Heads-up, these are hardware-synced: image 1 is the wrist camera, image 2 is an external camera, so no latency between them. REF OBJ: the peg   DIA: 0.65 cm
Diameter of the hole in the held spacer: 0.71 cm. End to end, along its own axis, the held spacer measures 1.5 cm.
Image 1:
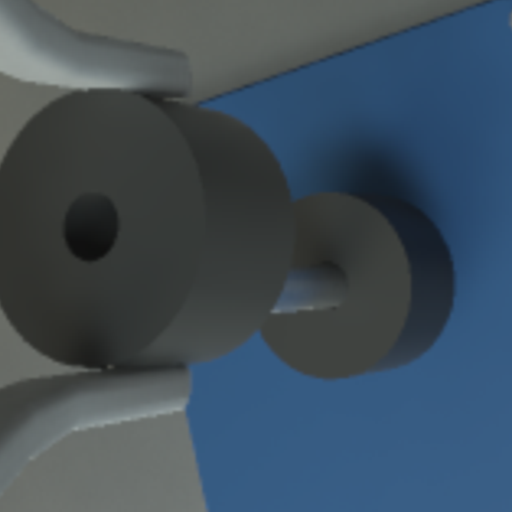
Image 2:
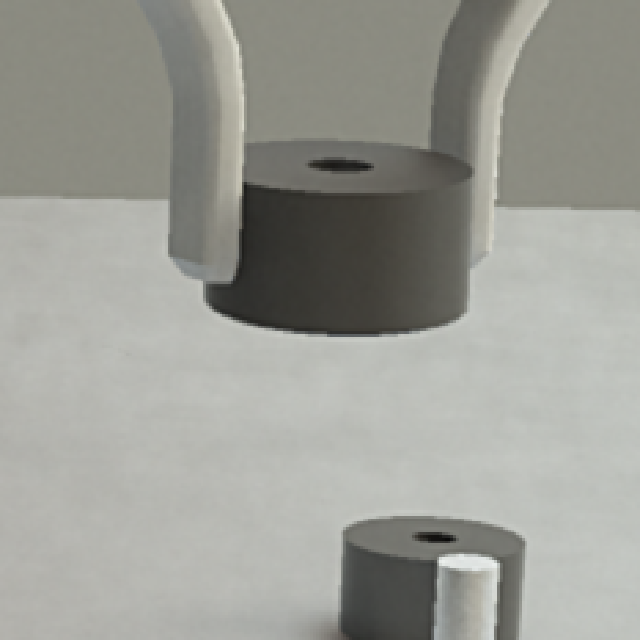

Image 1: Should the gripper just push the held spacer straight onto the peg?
Not yet. Tilt the held spacer's back end 4° toward the bottom of the picture and 2° toward the viewer, pivoting on its leading end. Shift the held spacer 7.0 mm toward the bottom of the picture and 15.7 mm away from the viewer. Then push it straight on.
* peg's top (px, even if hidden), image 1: (213, 293)
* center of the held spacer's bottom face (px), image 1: (189, 235)
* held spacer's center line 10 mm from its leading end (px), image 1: (124, 229)
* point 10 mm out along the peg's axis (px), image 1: (164, 296)
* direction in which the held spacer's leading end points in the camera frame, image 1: [0.38, 0.07, 0.92]
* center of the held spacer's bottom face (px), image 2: (336, 304)
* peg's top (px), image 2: (468, 562)
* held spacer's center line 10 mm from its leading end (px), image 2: (338, 211)
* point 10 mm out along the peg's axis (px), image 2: (474, 471)
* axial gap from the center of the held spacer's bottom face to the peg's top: 25.6 mm
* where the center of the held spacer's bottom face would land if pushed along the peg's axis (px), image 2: (325, 537)
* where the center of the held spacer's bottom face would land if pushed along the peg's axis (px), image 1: (315, 235)
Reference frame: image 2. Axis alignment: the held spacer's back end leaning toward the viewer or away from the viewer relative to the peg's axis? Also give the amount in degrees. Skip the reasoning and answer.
toward, 4°
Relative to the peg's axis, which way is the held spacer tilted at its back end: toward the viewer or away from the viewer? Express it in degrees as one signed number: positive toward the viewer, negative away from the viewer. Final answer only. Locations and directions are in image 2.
4
